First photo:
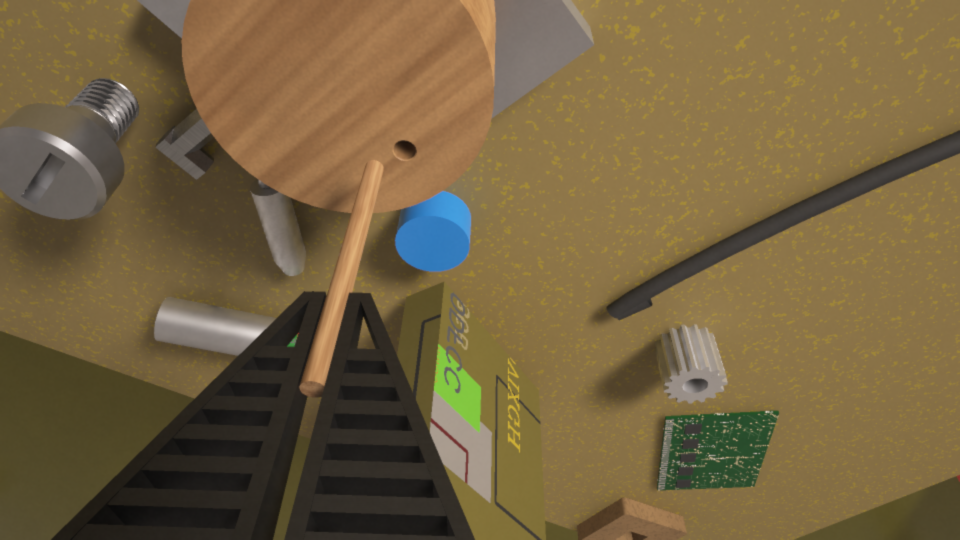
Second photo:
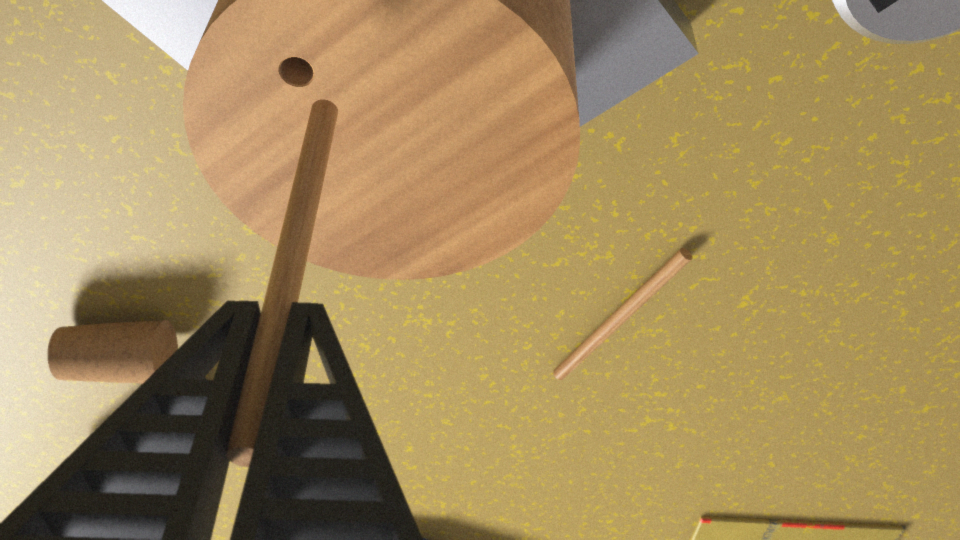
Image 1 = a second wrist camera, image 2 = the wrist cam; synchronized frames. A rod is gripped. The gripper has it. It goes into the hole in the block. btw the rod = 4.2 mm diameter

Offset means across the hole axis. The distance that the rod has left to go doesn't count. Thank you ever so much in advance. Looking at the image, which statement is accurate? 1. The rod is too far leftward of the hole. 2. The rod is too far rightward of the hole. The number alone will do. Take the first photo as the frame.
1
